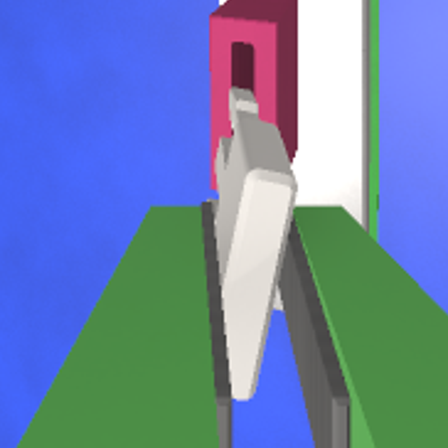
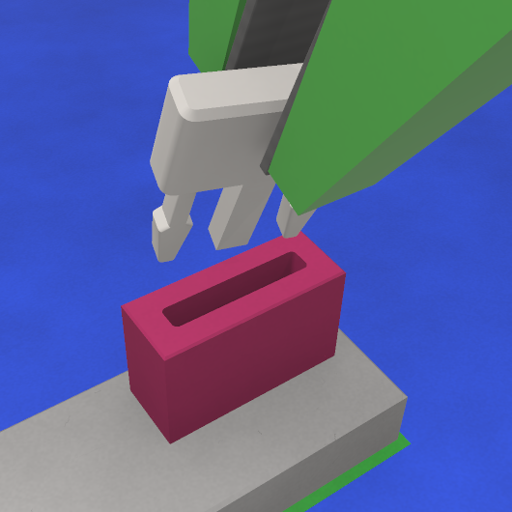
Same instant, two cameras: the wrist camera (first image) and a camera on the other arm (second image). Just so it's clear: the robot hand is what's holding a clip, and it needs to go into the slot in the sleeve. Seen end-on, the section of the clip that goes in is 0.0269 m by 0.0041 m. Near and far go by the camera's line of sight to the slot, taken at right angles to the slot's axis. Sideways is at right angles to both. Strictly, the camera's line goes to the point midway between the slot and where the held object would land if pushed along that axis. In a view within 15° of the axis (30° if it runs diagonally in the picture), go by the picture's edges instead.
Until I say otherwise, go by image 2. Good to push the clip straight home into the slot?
No. Tilt the clip's tail end 12 degrees to the left and 17 degrees away from the viewer, pivoting on its leading end. Twist it 12 degrees anticlockwise, as seen from its tail end. Shift the clip 1.8 mm to the right and 2.0 mm away from the viewer. Then push it straight in.
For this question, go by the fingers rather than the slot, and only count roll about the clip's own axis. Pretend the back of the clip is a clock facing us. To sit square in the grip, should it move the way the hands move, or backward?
It should move backward, 12°.
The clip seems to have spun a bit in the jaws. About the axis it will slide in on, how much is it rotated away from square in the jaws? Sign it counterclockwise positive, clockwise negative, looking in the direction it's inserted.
-12°
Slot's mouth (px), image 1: [242, 108]
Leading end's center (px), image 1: [228, 151]
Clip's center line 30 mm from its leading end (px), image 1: [244, 250]
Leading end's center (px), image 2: [227, 238]
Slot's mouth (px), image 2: [237, 287]
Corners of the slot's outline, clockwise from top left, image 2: [159, 310], [293, 250], [309, 265], [175, 328]
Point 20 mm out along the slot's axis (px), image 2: [239, 197]
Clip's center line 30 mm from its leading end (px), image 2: [275, 122]
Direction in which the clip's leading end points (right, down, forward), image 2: [-0.29, 0.49, 0.82]
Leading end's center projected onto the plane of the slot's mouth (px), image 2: [226, 295]
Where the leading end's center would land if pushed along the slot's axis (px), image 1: [245, 121]
